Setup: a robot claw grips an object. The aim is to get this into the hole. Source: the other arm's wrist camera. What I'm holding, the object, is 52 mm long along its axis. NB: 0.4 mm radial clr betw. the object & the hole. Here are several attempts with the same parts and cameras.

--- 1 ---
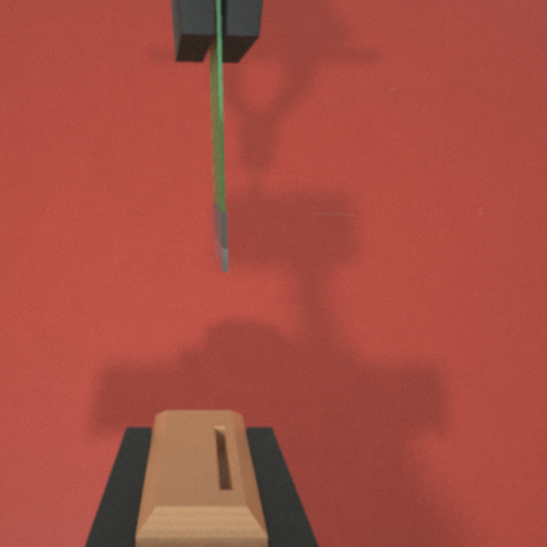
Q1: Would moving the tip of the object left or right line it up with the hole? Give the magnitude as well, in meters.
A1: right, 0.0008 m
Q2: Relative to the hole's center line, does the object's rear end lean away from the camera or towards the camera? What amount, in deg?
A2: towards, 5.1°
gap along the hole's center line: 0.0279 m

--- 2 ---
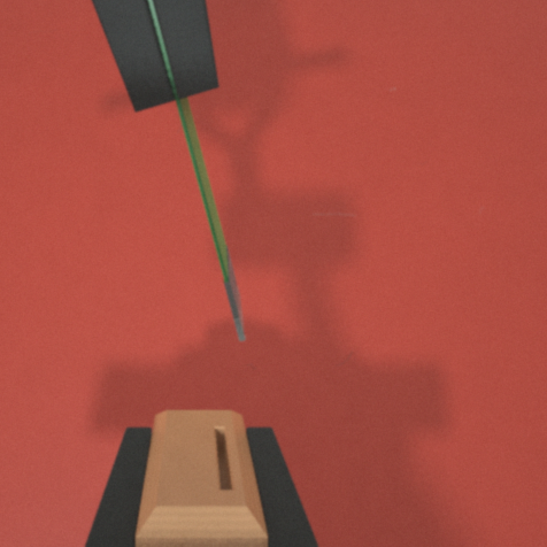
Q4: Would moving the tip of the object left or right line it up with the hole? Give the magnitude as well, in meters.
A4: left, 0.0023 m
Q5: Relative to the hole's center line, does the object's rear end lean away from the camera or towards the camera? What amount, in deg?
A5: towards, 12.9°
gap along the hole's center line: 0.0202 m

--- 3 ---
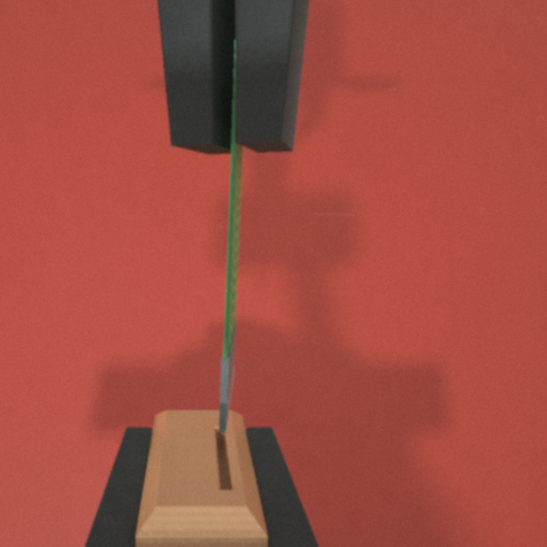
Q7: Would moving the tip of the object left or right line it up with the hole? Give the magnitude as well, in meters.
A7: left, 0.0005 m
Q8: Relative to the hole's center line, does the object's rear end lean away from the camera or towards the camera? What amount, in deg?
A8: towards, 0.1°
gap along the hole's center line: 0.0113 m

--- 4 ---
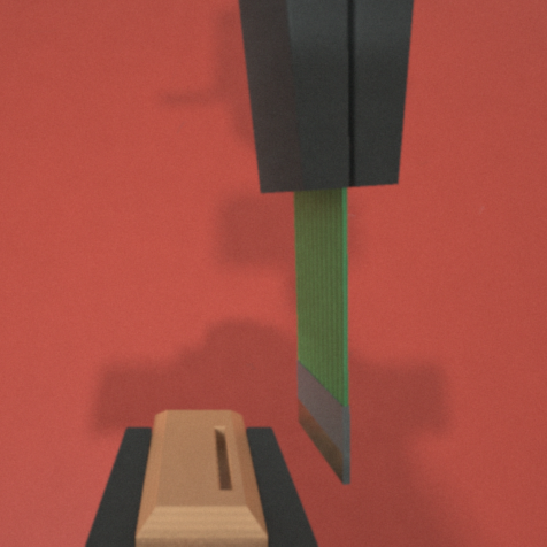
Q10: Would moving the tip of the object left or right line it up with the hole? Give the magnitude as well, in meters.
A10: left, 0.0140 m
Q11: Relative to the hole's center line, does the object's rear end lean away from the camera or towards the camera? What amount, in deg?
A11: away, 1.0°
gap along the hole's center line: 0.0065 m

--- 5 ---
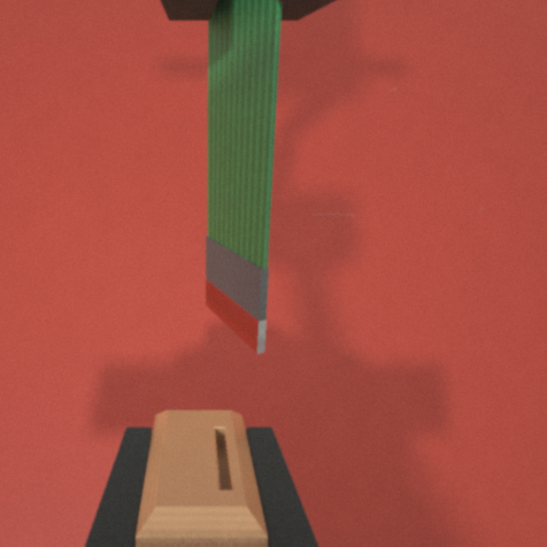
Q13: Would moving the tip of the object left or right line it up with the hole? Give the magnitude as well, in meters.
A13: left, 0.0009 m
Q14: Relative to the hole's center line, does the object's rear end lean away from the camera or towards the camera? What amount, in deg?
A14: towards, 7.7°
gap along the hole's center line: 0.0240 m

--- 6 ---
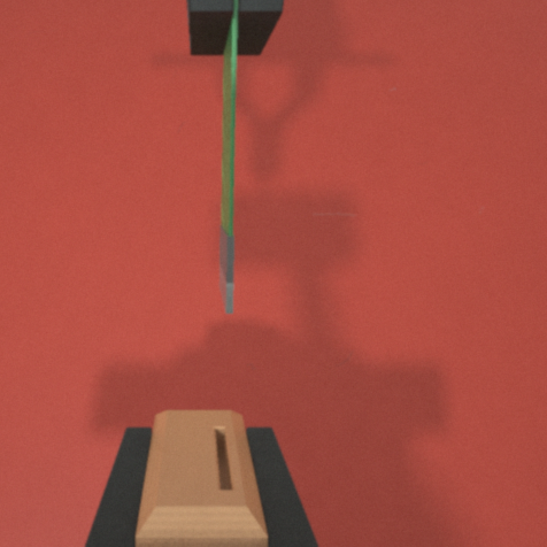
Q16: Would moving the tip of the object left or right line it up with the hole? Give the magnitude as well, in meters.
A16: 0.0000 m
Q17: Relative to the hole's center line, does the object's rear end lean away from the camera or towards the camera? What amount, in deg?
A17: 0.0°
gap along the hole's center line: 0.0253 m

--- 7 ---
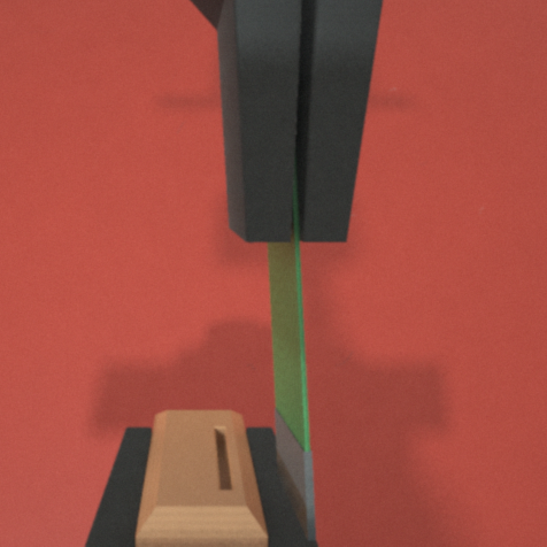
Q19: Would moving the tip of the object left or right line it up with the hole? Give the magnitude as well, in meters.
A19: left, 0.0102 m
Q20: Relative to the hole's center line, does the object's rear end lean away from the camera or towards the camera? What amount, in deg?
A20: away, 10.0°
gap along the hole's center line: 0.0015 m

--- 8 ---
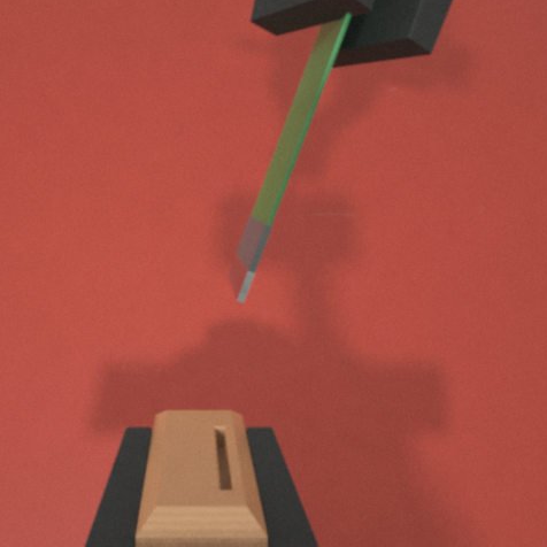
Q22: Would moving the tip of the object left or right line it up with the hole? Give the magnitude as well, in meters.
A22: left, 0.0013 m
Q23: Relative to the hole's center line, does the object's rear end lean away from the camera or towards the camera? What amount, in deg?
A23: away, 2.1°
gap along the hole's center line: 0.0272 m
